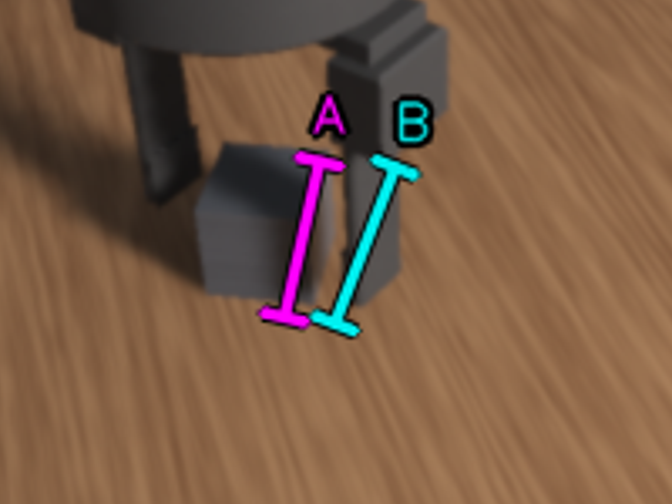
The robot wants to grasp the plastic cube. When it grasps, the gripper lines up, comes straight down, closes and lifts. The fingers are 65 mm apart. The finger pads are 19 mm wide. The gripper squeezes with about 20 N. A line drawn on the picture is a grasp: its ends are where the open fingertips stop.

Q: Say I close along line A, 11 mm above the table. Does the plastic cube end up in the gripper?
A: Yes
